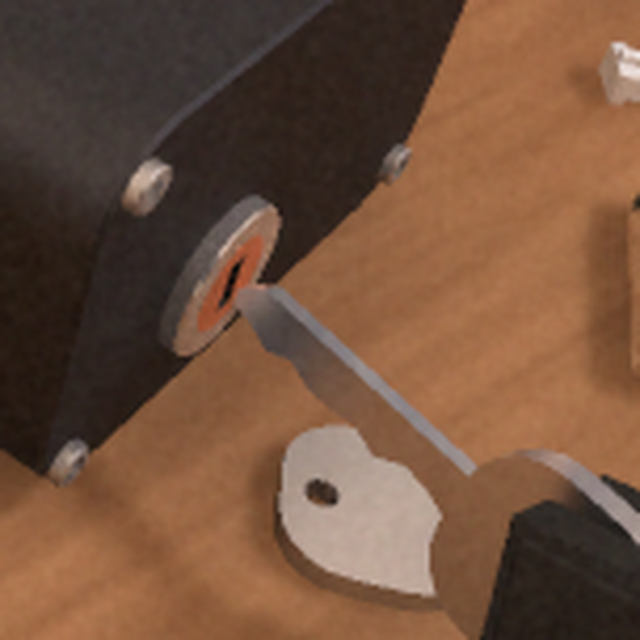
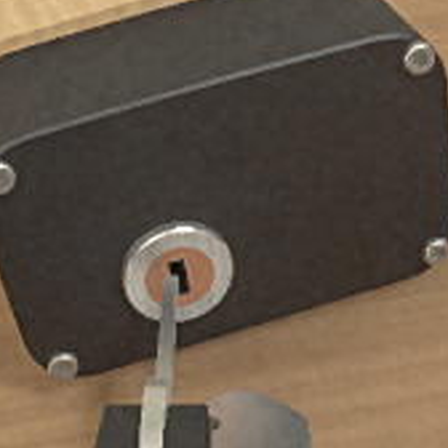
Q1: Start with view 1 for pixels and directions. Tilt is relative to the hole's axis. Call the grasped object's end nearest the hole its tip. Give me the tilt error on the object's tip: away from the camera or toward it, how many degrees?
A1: Away from the camera, 11°
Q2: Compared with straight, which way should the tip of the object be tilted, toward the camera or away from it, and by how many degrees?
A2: Toward the camera, 11°
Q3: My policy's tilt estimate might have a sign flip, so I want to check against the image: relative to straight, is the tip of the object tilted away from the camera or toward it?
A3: The tip is tilted away from the camera.
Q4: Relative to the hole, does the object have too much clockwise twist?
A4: Yes.
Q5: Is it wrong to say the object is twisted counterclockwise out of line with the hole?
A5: Yes
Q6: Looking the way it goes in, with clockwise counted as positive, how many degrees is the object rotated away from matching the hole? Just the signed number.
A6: +10
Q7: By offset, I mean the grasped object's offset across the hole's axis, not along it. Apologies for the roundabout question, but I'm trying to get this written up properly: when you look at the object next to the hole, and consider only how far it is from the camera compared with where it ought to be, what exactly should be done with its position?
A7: Move it farther from the camera
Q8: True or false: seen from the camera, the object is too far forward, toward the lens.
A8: True
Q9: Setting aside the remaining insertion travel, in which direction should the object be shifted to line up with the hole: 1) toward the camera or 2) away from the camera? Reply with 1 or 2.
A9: 2
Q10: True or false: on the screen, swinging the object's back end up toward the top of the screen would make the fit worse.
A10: False
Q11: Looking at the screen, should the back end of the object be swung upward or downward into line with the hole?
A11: upward
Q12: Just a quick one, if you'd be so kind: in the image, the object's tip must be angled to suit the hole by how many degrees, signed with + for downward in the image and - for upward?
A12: +11°
